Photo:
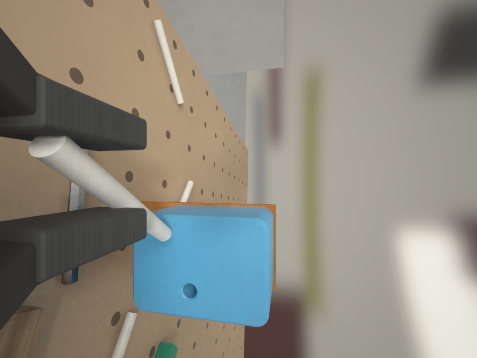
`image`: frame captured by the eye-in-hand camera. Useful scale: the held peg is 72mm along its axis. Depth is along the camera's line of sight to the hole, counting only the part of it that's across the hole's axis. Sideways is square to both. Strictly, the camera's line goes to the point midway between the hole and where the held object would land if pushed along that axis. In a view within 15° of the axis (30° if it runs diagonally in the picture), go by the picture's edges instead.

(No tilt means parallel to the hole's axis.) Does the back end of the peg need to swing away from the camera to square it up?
Yes

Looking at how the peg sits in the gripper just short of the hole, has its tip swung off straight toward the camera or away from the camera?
Its tip has swung 25.6° away from the camera.

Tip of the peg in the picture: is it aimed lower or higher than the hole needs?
lower

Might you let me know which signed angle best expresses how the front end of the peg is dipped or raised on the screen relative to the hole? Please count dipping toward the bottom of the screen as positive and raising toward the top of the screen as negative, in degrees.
+16.7°

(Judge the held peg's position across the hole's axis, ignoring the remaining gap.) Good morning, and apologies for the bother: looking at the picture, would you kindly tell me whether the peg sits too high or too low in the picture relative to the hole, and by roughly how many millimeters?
Too high, by 30.8 mm

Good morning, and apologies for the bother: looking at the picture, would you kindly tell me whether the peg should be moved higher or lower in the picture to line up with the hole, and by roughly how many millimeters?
Lower, by 30.8 mm
